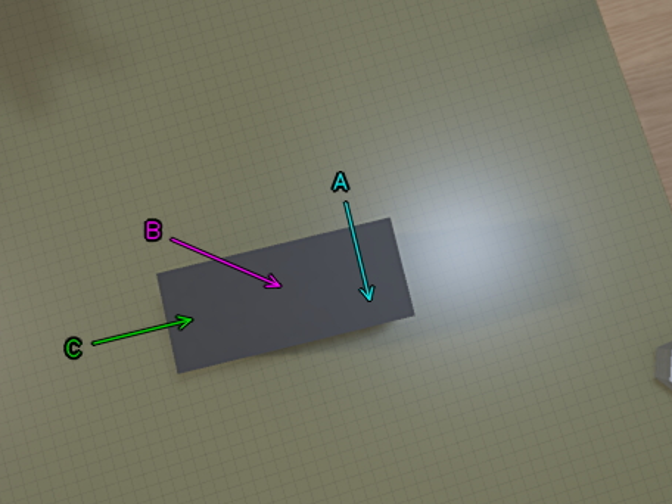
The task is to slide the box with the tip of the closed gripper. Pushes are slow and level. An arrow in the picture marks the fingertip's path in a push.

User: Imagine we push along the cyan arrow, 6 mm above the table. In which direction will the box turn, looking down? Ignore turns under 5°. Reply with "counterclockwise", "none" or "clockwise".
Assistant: clockwise
